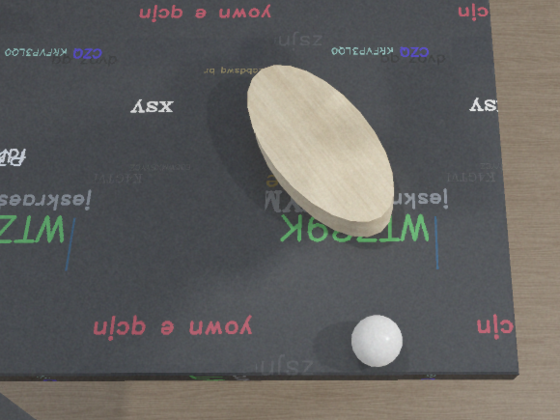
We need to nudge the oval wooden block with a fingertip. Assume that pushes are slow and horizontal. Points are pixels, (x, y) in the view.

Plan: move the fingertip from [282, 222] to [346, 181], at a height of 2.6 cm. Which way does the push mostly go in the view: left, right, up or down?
right

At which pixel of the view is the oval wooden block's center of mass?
[320, 149]

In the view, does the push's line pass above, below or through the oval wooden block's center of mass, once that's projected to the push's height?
Below it

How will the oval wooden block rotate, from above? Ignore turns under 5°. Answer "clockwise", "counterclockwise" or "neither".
counterclockwise
